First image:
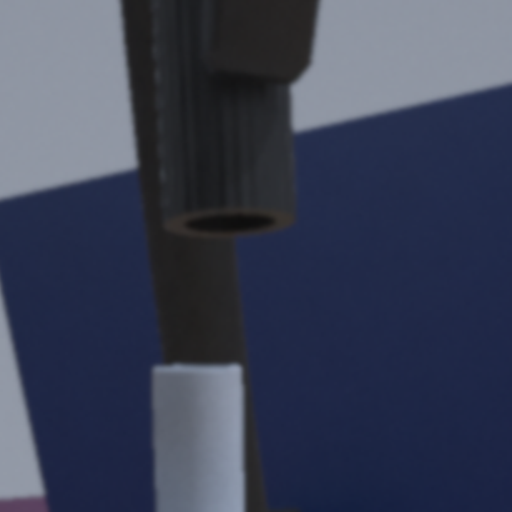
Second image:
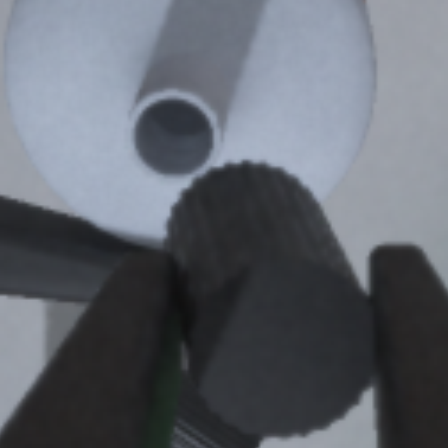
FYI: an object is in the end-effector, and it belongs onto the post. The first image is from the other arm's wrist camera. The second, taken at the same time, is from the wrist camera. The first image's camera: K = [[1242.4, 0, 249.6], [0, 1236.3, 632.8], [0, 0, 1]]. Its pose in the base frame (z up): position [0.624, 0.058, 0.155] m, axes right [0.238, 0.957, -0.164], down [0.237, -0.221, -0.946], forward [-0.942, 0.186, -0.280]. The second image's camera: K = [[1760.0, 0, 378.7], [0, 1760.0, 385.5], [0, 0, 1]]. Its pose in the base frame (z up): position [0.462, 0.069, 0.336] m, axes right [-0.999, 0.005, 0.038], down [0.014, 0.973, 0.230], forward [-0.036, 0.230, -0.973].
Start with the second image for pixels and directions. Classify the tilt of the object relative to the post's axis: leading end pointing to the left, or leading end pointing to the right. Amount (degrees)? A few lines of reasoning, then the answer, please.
Leading end at [245, 239]
30 mm back along its center line: [284, 345]
If it were straight, that would be at [234, 346]
The difference has a component of 48.4 px to the right
At about 11.89 px/mm, that's 48.4 / 11.89 = 4.1 mm
Its tail end leans asin(4.1 / 30) = 8° that way, so its leading end points to the left
Answer: left, 8 deg

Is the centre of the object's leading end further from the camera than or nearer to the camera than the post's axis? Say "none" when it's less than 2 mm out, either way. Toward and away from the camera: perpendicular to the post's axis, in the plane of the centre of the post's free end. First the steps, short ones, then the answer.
The second image: leading end at [245, 239], post at [173, 137]
The first image: leading end at [230, 223], post at [196, 367]
Let g be the gap along the axis, d the offset away from the second image's camera, and s the offset to the right in the second image
s ≈ 9.2 mm
In the second image it looks 7.7 mm out along the axis: 0.26 g + 0.96 d - 0.09 s = 7.7
In the first image it looks 17.3 mm out along the axis: 1.0 g + 0.04 s = 17.3
Solving: g = 16.9 mm, d = 4.3 mm
Answer: further
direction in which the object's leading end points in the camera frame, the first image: [0.04, 0.99, 0.11]
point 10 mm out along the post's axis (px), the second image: [167, 162]
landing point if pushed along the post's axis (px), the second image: [250, 192]
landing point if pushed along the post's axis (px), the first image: [232, 364]

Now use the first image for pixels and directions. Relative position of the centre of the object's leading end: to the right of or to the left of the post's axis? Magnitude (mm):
right, 4.3 mm

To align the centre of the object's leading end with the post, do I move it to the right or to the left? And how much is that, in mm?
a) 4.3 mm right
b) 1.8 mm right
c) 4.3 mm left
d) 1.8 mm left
c

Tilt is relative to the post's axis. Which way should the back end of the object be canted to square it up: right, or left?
It should be canted right.
